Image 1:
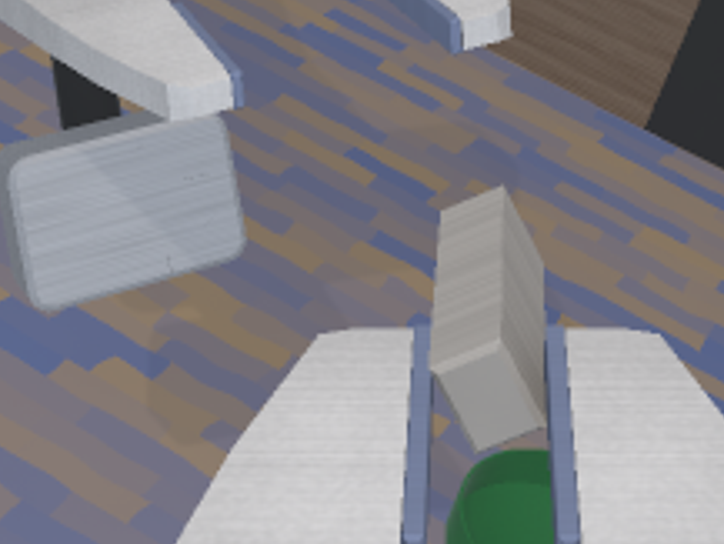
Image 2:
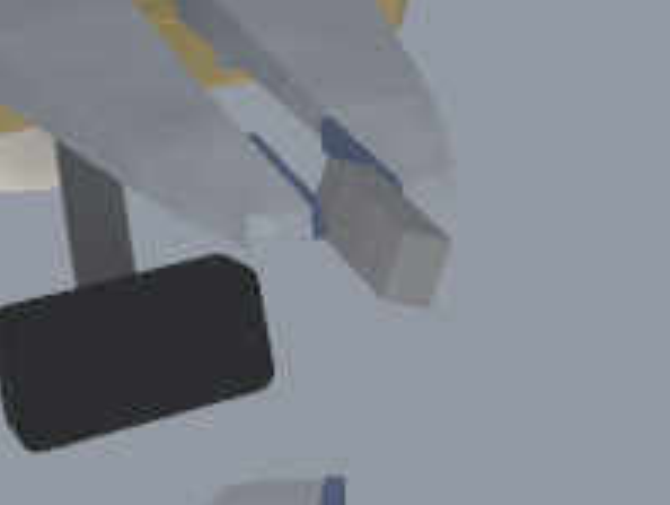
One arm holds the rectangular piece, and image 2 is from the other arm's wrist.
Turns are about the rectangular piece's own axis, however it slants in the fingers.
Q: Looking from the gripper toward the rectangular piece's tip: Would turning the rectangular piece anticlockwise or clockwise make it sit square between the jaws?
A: Clockwise
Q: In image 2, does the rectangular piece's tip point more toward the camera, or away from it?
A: Toward
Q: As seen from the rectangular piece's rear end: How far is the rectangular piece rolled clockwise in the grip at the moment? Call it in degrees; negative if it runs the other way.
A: -25
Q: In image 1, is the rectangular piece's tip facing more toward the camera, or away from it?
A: Away
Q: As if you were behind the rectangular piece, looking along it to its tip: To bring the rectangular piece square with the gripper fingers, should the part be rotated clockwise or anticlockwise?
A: Clockwise
